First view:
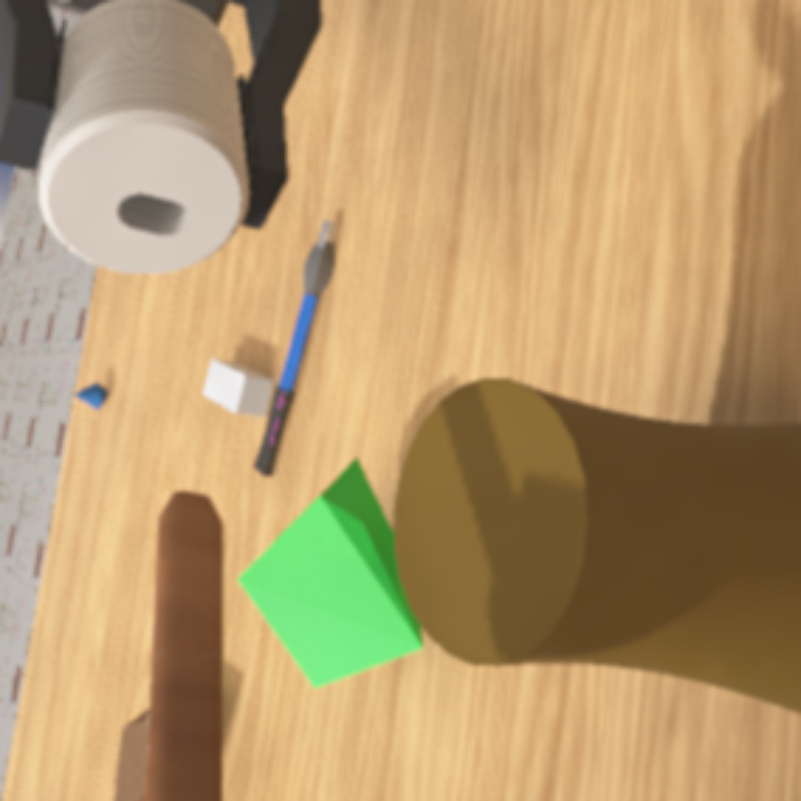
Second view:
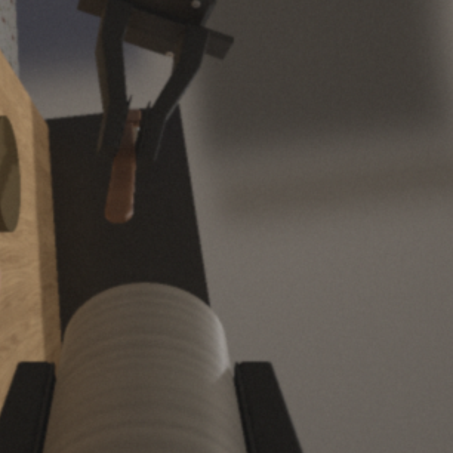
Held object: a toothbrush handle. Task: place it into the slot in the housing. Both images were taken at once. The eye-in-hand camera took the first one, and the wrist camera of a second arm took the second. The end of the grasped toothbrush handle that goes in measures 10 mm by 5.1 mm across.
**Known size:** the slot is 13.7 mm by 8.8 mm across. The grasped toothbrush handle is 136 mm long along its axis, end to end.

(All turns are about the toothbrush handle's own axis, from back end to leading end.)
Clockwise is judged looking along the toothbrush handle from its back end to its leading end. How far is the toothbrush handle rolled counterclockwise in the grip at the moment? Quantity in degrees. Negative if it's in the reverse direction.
-20
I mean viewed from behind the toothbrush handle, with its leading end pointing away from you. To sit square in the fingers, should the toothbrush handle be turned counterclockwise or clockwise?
Counterclockwise
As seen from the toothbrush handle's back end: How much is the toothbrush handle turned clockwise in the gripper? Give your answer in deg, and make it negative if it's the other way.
20
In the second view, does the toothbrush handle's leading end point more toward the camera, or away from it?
Toward
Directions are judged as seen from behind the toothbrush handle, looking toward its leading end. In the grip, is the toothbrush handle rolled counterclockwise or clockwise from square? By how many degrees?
20° clockwise
